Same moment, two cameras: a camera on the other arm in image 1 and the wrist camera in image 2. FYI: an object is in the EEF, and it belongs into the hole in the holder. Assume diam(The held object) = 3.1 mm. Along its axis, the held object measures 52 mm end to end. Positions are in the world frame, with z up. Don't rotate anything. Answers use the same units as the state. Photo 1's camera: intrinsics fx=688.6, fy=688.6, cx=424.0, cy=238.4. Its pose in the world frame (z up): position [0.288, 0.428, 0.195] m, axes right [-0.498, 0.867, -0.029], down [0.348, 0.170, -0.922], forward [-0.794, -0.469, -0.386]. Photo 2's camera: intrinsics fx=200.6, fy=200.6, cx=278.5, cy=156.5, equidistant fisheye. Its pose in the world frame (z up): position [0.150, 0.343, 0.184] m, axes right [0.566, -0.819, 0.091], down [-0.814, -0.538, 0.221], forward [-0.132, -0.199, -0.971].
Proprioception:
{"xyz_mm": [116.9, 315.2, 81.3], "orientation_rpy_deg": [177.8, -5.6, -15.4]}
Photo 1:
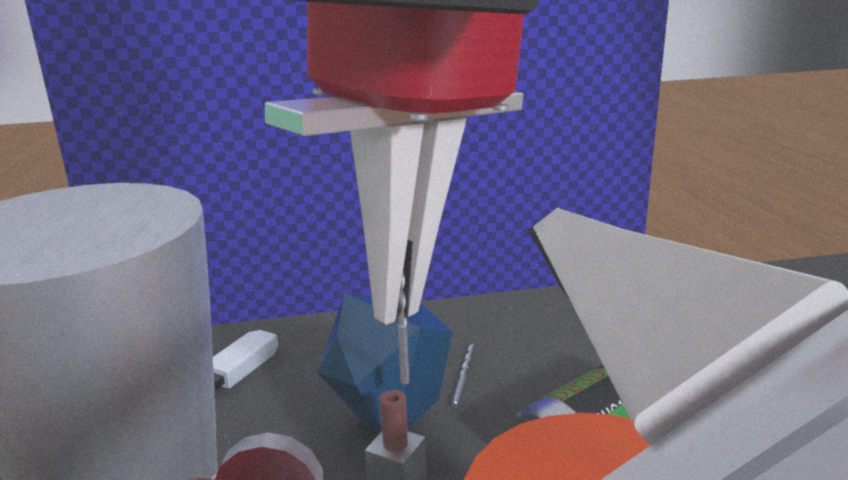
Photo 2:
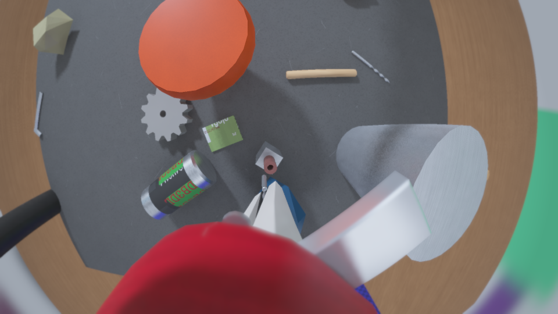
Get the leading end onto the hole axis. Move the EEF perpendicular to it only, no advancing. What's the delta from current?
[7.2, -0.6, 0.0]
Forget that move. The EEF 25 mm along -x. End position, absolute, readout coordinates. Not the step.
[91.9, 315.2, 81.3]
